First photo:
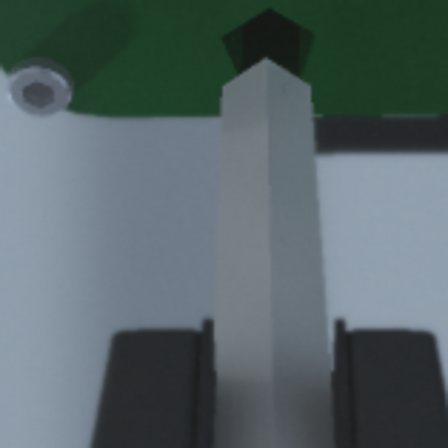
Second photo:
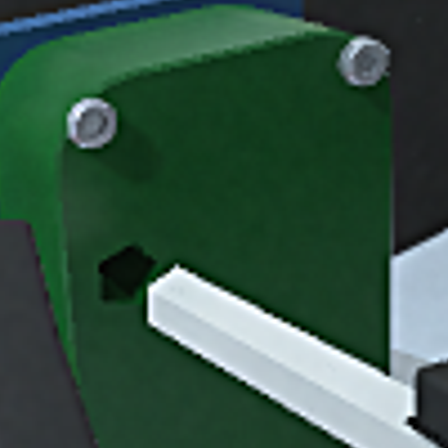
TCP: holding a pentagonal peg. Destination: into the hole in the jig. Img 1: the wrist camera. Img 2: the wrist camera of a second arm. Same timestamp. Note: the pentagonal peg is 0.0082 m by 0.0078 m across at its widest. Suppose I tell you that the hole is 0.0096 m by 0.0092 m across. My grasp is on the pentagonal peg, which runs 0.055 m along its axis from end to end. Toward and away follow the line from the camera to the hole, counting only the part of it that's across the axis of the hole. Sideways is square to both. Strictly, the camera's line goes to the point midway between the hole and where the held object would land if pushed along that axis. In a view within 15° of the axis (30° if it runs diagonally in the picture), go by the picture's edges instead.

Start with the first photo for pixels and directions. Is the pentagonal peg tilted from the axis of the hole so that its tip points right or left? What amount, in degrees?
left, 1°
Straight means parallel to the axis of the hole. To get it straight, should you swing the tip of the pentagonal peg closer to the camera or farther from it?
closer
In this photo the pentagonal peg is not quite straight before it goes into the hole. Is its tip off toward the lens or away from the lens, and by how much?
Away from the lens, 10°
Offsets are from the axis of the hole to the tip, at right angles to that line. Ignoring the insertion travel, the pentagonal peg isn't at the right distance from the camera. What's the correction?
Move it farther from the camera.
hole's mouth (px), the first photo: (270, 49)
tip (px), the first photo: (266, 96)
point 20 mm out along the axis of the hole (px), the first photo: (269, 189)
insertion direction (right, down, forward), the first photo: [0.00, -0.71, 0.70]
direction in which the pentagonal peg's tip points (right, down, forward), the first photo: [-0.01, -0.58, 0.81]
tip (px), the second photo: (167, 297)
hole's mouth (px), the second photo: (127, 276)
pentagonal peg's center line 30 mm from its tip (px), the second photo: (352, 400)
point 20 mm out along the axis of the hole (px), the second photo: (207, 338)
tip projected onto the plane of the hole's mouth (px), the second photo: (135, 272)
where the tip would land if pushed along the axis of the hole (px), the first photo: (266, 40)
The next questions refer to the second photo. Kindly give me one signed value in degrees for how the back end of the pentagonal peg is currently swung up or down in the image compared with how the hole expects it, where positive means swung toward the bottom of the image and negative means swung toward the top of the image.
-6°
